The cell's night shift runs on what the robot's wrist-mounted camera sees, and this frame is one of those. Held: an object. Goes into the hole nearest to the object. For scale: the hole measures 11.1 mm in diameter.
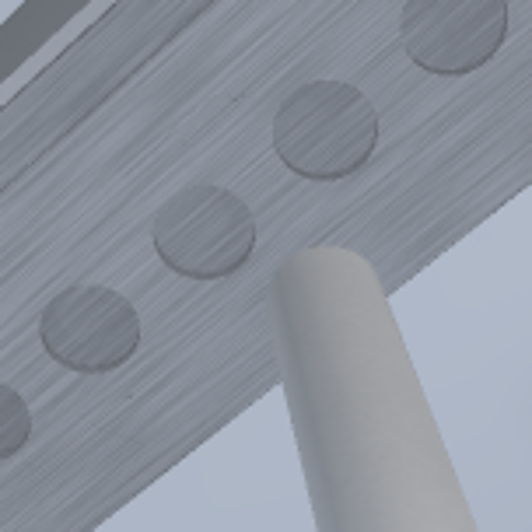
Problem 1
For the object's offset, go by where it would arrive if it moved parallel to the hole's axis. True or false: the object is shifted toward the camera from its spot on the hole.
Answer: True
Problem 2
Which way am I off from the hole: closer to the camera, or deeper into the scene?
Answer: Closer to the camera.
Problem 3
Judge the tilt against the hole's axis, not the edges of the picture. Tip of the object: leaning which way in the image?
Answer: Left
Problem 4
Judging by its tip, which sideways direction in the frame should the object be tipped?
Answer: Right
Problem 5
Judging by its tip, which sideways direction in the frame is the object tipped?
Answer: Left
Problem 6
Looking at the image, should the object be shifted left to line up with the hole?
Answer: No
